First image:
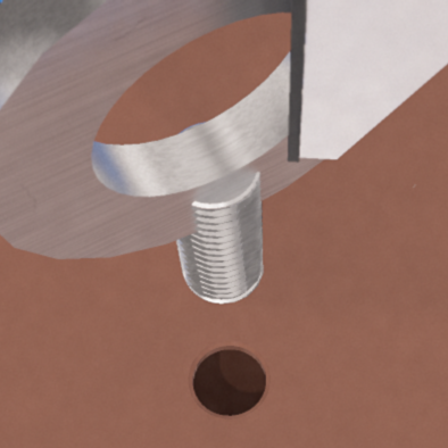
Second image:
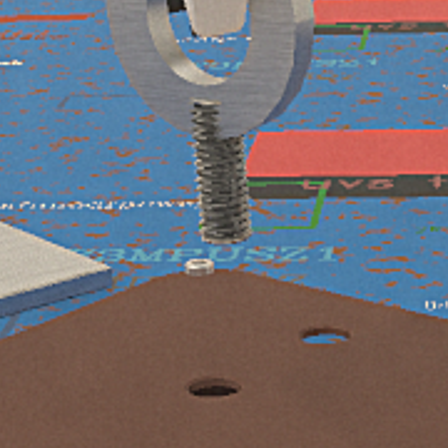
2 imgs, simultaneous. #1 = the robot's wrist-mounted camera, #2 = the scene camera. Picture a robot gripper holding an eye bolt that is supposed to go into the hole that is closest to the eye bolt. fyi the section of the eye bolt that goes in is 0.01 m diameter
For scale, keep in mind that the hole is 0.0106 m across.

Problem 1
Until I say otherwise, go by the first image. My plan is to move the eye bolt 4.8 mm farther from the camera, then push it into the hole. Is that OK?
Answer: No. That move goes the wrong way. Move the eye bolt 4.8 mm closer to the camera. Then push it straight in.
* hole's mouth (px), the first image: x=229, y=379
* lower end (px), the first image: x=222, y=267
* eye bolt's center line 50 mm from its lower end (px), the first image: x=197, y=21
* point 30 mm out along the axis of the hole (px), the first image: x=227, y=300
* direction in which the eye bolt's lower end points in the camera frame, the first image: [-0.04, 0.37, 0.93]
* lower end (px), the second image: x=226, y=237
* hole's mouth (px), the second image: x=214, y=385
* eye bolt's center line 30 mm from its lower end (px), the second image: x=213, y=76
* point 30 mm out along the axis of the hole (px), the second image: x=205, y=237
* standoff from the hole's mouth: 28.9 mm
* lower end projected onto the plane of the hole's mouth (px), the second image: x=234, y=380
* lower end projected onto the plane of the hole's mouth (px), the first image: x=225, y=347
